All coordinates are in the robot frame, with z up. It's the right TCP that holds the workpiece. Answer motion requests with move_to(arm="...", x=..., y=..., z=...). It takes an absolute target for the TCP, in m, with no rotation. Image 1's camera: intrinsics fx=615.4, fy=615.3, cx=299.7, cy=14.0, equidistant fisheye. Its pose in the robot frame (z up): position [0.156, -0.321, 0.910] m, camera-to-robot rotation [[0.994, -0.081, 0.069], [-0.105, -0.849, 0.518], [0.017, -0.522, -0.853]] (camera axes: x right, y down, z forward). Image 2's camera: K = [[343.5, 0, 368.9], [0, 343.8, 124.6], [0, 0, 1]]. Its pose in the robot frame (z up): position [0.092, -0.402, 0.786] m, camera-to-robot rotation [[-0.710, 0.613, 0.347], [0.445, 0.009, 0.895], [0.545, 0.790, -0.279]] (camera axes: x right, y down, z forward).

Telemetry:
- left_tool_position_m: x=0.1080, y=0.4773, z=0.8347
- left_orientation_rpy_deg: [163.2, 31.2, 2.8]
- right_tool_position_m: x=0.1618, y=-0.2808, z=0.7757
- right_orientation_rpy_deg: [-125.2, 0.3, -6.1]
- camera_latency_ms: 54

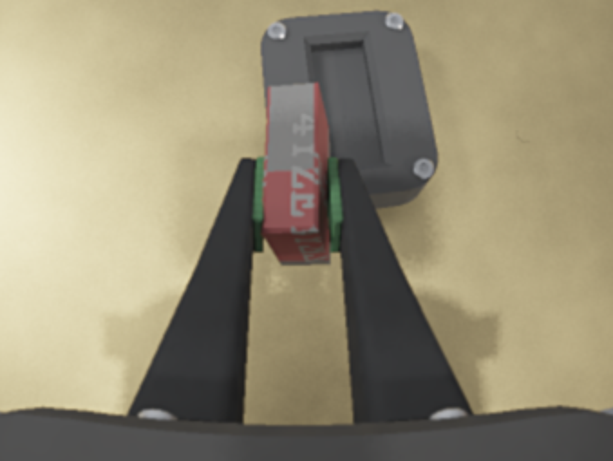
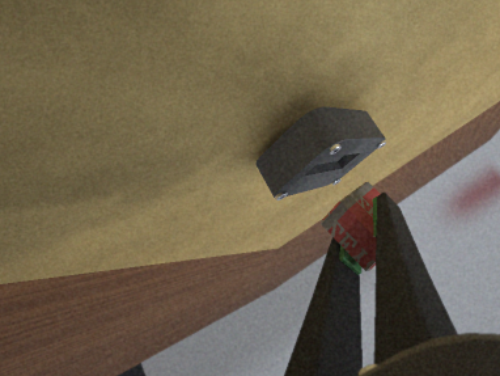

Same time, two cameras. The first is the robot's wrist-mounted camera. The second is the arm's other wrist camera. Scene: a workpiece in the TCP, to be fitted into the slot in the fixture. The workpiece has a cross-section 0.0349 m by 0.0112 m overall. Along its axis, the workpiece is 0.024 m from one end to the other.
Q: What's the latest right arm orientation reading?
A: [-125.2, 0.3, -6.1]

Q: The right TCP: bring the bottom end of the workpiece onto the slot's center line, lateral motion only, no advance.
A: move_to(arm="right", x=0.1780, y=-0.2464, z=0.7757)
